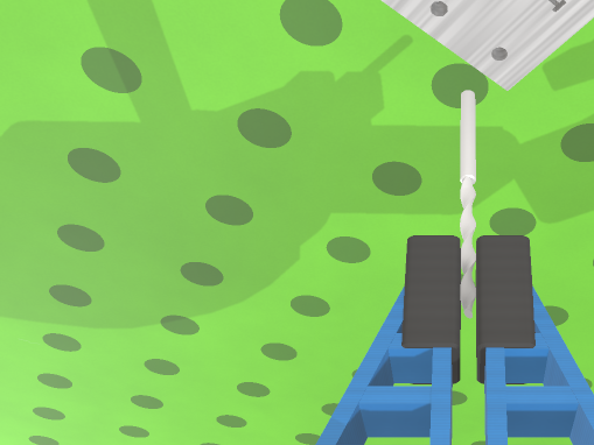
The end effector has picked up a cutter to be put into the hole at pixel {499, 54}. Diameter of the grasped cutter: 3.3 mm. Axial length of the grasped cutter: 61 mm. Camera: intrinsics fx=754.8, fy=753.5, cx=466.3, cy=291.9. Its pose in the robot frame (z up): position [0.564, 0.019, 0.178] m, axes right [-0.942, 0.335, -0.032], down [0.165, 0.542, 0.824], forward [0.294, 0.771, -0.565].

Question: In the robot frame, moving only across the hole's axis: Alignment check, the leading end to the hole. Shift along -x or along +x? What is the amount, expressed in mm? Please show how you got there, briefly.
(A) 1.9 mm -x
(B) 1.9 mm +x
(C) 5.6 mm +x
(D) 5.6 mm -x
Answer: Move right ≈ 7.2 mm, along [-0.94, 0.34, 0.00]
Move to the far side ≈ 3.5 mm, along [0.34, 0.94, 0.00]
x: 7.2 × -0.94 + 3.5 × 0.34 = -5.6 mm
=> D

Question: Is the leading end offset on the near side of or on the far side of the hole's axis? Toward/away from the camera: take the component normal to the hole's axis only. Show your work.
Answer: Leading end at [468, 94], hole at [499, 54]
Gap along the axis ≈ 19.4 mm
Pushed straight in, it lands at [470, 41]
Its miss has a component of 11.9 px to the near side
Scale that way ≈ 3.37 px/mm
Offset = 11.9 / 3.37 = 3.5 mm
=> near side

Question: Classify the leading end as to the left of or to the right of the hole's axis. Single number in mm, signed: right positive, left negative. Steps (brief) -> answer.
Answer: Leading end at [468, 94], hole at [499, 54]
Gap along the axis ≈ 19.4 mm
Pushed straight in, it lands at [470, 41]
Its miss has a component of 29.3 px left
Scale that way ≈ 4.05 px/mm
Offset = 29.3 / 4.05 = 7.2 mm
=> -7.2

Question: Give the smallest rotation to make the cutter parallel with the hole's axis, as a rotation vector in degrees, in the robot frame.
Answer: [0, 2, 0]

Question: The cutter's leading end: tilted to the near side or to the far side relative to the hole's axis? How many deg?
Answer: far side, 1 degree

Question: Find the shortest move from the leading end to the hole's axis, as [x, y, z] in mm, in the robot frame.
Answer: [-5.6, 5.8, 0.0]
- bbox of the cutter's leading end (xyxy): [460, 89, 475, 100]
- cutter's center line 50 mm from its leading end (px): [468, 268]
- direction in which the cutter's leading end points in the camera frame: [0.00, -0.82, 0.57]
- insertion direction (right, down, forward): [0.03, -0.82, 0.57]
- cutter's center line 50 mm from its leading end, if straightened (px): [459, 269]
